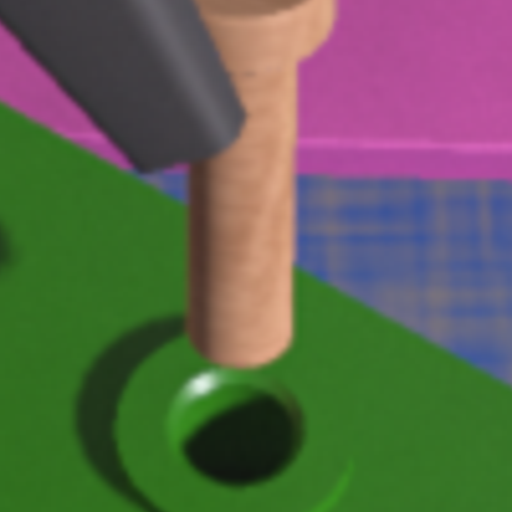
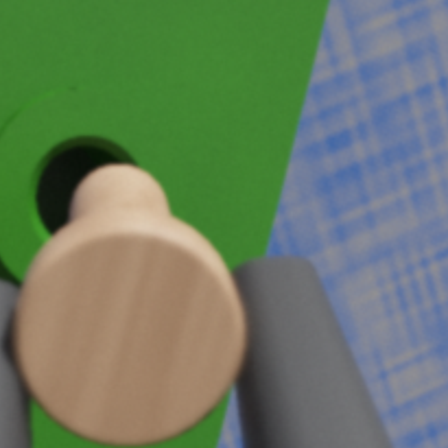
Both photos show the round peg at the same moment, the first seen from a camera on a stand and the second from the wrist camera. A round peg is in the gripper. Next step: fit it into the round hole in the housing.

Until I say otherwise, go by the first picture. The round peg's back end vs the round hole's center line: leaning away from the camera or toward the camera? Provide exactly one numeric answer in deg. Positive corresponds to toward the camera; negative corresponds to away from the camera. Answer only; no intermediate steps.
-15

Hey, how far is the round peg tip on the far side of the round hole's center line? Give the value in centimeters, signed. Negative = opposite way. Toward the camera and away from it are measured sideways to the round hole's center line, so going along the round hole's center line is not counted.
0.04

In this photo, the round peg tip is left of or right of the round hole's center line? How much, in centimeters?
0.01 cm left

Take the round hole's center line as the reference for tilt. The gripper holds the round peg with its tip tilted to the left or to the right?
The tip is tilted to the right.

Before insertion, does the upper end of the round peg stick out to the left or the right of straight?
left
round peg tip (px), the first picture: x=239, y=341
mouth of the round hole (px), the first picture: x=236, y=427
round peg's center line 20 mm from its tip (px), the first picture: x=240, y=198
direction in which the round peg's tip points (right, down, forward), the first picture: [0.05, 0.67, 0.74]
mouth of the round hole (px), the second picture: x=87, y=198
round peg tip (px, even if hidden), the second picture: x=118, y=212
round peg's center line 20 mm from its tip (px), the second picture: x=121, y=253
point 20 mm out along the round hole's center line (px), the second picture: x=128, y=213
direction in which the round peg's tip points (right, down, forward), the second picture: [-0.02, -0.42, 0.91]
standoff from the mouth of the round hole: 1.71 cm
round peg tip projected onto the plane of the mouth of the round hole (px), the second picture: x=84, y=200
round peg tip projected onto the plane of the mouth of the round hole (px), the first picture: x=235, y=424
